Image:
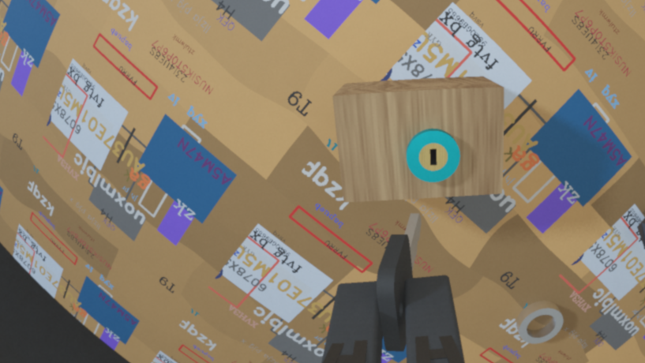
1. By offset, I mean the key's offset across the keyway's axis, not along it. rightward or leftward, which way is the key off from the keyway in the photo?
leftward
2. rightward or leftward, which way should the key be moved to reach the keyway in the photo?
rightward
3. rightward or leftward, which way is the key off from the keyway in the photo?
leftward
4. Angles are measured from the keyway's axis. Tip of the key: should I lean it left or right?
Left.
